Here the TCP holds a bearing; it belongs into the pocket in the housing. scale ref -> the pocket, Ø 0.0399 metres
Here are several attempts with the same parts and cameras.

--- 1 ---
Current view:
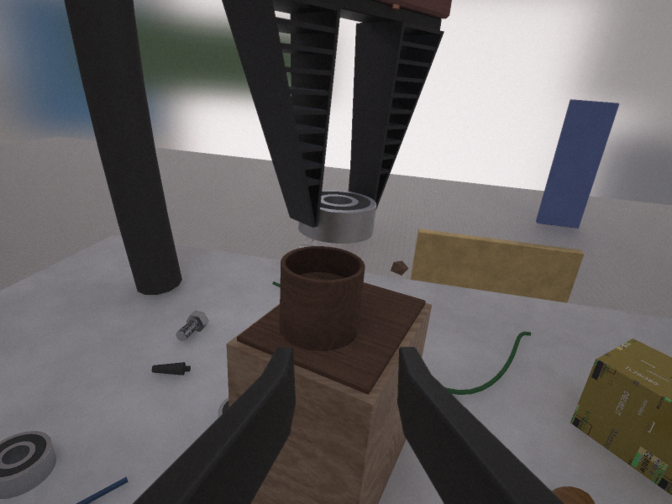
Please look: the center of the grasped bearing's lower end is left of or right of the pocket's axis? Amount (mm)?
5.5 mm right
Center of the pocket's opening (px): [323, 262]
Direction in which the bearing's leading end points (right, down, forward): [-0.07, 0.92, 0.40]
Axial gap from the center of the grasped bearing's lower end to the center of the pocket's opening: 17.6 mm

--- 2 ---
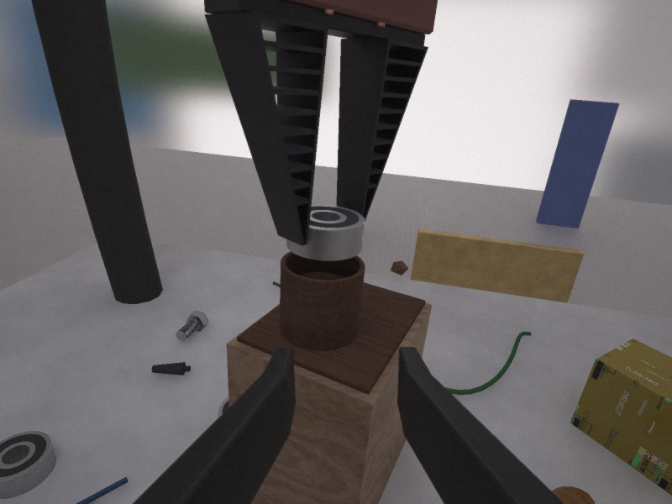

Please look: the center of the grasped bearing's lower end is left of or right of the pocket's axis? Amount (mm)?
0.0 mm
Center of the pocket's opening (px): [323, 262]
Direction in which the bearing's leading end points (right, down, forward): [-0.07, 0.92, 0.40]
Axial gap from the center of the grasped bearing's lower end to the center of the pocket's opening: 9.9 mm

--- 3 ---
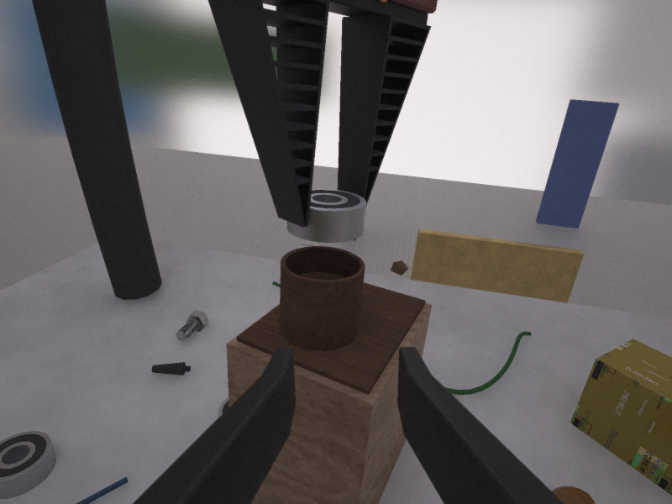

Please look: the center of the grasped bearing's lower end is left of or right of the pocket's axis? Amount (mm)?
0.0 mm
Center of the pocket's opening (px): [323, 262]
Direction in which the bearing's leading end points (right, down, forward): [-0.06, 0.92, 0.39]
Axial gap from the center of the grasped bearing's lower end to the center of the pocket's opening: 19.2 mm
